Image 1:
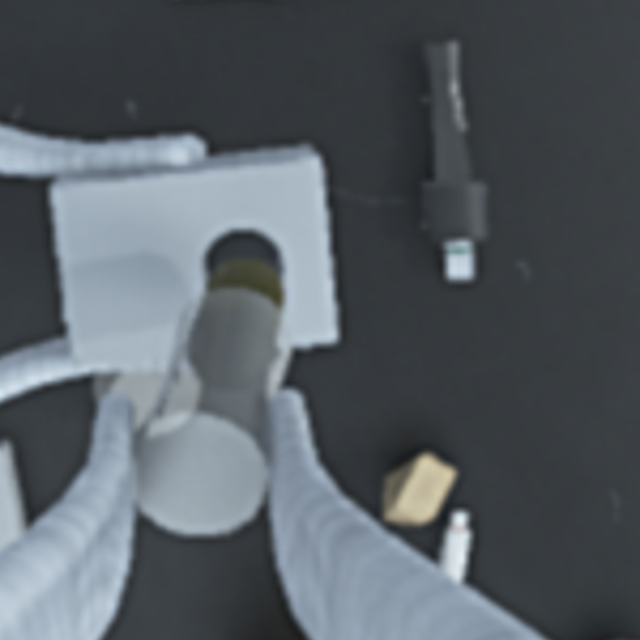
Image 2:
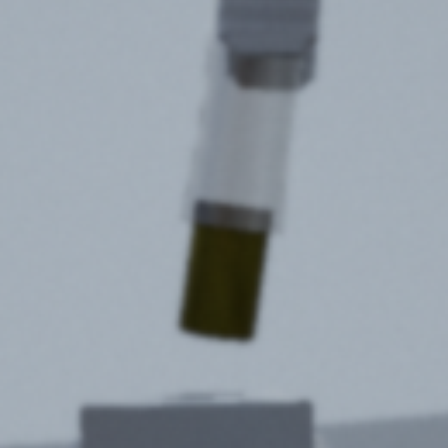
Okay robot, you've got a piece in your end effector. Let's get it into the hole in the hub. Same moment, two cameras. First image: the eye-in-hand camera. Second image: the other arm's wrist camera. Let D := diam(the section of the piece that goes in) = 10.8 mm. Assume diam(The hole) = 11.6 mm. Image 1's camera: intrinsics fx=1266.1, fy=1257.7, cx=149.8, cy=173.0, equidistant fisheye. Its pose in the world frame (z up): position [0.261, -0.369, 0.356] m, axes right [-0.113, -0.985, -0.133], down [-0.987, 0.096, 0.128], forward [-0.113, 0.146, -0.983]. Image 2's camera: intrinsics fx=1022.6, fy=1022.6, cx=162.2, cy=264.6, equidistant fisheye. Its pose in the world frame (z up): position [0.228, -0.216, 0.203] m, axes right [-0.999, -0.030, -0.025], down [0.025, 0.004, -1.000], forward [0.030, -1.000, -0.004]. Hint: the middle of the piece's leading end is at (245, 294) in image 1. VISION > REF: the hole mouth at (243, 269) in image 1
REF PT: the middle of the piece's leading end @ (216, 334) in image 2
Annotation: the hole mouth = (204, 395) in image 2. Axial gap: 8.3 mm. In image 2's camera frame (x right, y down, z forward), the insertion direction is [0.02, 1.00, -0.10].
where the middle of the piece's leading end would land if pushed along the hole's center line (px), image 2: (217, 395)

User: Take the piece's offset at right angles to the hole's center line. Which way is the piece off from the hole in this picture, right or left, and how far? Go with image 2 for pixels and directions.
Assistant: Right, 1.7 mm

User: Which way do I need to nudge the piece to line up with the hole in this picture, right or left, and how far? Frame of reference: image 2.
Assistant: Left, 1.7 mm
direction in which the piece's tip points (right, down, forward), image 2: [-0.14, 0.99, 0.07]
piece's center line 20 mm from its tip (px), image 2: (236, 189)

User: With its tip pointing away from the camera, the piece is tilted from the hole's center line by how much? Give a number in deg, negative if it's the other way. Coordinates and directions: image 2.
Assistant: 9.0

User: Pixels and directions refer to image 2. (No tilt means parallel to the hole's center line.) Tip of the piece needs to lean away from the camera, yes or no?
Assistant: No

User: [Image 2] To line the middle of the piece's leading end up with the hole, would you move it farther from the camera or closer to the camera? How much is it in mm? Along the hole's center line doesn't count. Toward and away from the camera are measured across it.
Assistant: 0.2 mm farther
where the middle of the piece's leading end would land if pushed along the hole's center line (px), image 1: (243, 281)
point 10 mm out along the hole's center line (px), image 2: (203, 323)
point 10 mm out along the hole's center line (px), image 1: (246, 283)
